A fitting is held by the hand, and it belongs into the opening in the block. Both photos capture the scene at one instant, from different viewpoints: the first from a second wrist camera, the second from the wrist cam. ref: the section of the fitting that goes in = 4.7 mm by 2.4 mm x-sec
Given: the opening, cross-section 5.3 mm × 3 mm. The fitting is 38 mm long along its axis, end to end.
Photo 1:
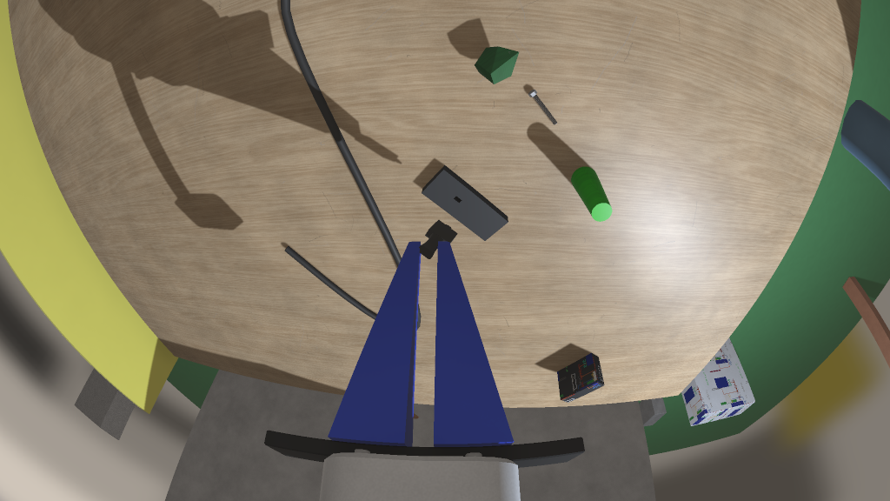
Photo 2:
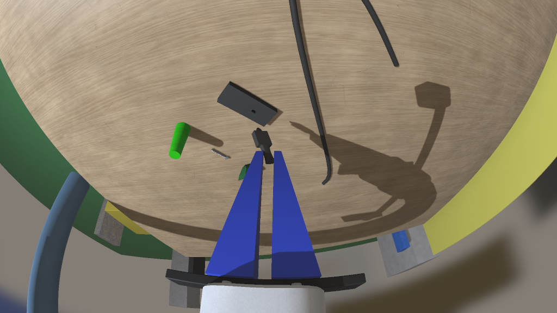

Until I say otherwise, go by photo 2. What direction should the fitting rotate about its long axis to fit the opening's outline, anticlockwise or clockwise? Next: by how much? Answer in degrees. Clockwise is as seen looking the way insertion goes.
Hard to tell from this view: somewhere between 45° clockwise and 6° clockwise. I'd look again from closer, or from another side.

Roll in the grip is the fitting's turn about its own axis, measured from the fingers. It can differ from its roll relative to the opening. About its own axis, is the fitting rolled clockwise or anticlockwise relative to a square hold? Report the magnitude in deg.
Can't tell exactly from this view: somewhere between 66° clockwise and 26° clockwise. I'd look again from closer, or from another side.

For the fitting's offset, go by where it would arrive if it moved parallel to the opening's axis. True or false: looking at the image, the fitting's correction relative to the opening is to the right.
False

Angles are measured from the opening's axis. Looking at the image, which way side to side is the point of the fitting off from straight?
Left

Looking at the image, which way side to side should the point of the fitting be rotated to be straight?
Right

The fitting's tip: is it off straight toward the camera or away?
Toward, by 13°.

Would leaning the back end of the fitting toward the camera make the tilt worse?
No

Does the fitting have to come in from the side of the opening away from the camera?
No

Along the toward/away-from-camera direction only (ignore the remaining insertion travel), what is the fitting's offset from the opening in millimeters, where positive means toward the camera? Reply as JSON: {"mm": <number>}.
{"mm": 2.3}
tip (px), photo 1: (448, 226)
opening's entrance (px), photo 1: (457, 199)
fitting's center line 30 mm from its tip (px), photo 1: (431, 246)
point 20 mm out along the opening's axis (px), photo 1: (455, 215)
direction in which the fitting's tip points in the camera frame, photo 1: [0.33, -0.43, 0.84]
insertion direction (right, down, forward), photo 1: [0.09, -0.65, 0.76]
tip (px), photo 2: (257, 128)
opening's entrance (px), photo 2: (253, 111)
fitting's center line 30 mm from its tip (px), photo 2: (267, 154)
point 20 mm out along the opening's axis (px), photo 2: (254, 123)
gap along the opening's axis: 29.4 mm
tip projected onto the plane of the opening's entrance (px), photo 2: (257, 109)
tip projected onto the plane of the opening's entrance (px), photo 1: (452, 201)
